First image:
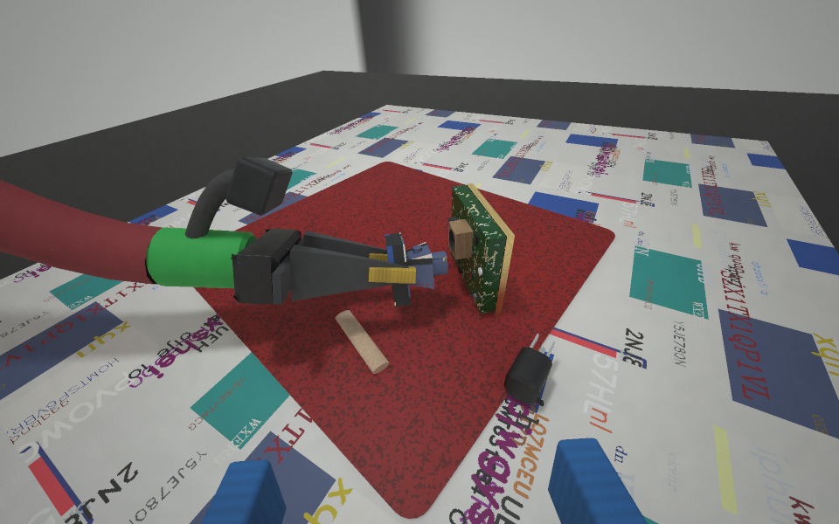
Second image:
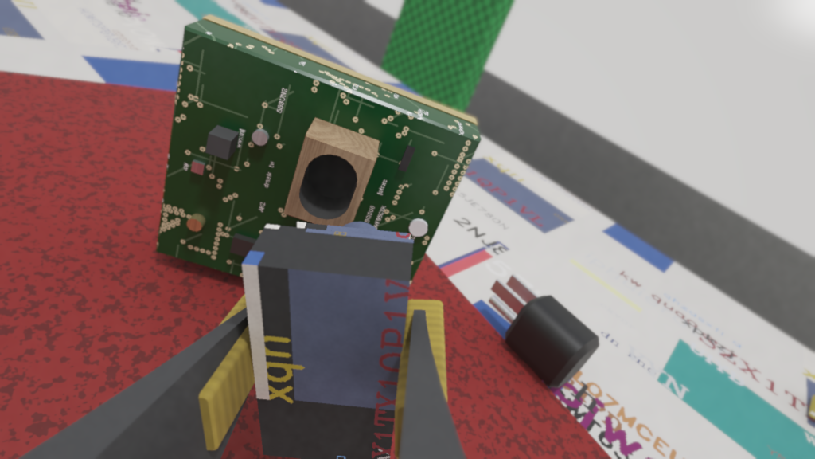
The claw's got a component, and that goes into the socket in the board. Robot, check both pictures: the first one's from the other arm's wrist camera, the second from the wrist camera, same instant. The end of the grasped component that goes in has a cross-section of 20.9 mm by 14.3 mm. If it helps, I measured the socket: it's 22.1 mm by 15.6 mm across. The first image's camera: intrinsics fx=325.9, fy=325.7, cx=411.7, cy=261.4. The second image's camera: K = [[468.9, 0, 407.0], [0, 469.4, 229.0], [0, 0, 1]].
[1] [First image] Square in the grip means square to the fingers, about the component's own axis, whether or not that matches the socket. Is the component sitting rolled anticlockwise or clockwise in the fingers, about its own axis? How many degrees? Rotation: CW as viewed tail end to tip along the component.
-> Clockwise, 5 degrees
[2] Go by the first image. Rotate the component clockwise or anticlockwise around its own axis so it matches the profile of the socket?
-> Clockwise
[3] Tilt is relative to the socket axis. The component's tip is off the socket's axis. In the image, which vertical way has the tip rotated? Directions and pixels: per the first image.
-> Down
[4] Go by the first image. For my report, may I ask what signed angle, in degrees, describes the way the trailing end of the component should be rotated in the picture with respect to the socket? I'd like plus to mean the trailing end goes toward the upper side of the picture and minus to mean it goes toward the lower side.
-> -2°
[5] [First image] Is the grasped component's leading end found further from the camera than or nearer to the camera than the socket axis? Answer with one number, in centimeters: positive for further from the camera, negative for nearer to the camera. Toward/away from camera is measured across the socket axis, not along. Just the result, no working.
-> -0.4
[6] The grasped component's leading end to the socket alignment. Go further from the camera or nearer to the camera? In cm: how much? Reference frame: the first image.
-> Further, 0.4 cm
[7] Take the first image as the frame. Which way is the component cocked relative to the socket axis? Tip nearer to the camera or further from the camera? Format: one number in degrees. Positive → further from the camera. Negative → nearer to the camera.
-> -2
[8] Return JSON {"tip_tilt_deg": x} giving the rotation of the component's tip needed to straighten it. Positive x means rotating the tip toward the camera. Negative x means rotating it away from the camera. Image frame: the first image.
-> {"tip_tilt_deg": -2}
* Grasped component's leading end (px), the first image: (446,262)
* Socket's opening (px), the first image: (451,240)
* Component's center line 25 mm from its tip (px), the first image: (417,266)
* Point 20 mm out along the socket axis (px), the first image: (430,244)
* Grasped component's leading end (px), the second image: (359,250)
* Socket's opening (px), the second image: (328,188)
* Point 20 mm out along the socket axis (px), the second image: (316,222)
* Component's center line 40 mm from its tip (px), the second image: (334,346)
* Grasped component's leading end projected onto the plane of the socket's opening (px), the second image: (362,233)
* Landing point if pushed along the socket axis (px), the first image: (456,260)
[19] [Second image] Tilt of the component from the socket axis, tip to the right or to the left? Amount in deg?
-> Right, 3 degrees
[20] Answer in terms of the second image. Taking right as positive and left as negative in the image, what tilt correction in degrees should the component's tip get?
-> -3°
